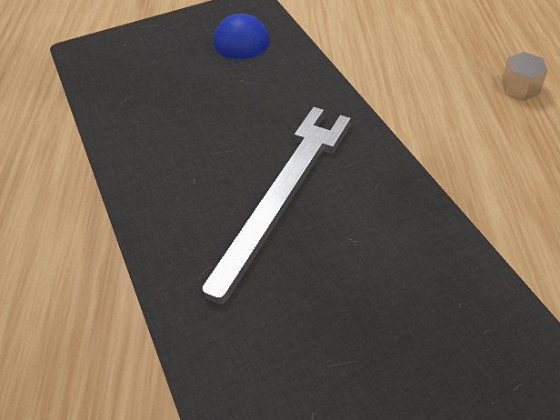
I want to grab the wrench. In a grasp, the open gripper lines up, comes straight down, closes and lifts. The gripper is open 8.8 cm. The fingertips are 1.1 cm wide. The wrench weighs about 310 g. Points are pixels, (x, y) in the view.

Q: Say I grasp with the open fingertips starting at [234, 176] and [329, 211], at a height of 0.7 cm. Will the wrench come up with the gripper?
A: Yes
